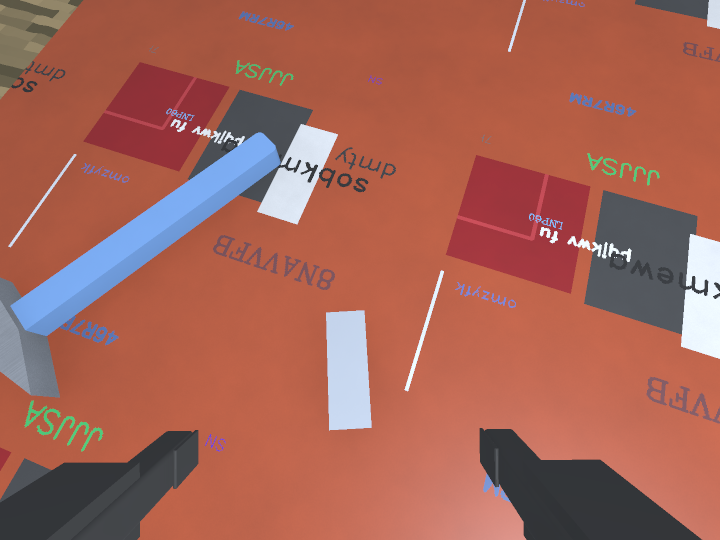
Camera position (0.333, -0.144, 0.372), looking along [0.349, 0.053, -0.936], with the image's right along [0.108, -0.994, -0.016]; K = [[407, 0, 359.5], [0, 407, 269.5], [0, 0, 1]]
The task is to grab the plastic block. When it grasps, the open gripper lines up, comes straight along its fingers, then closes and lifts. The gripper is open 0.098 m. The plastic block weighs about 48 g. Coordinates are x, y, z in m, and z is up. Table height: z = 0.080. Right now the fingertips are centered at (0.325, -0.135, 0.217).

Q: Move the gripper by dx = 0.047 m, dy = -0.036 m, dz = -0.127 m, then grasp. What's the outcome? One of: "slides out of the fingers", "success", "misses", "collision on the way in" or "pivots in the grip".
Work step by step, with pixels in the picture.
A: Open fingertips: (340, 367) and (484, 366)
Their height above the table: 0.010 m
Way in: a finger hits the plastic block at (336, 383).
Answer: collision on the way in

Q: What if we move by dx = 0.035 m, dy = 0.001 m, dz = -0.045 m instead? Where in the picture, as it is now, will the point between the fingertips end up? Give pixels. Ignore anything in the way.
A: (350, 362)

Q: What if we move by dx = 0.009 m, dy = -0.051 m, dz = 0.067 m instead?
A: (582, 446)

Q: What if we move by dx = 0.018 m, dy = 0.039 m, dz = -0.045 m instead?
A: (267, 389)

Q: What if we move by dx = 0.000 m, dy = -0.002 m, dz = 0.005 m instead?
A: (344, 447)
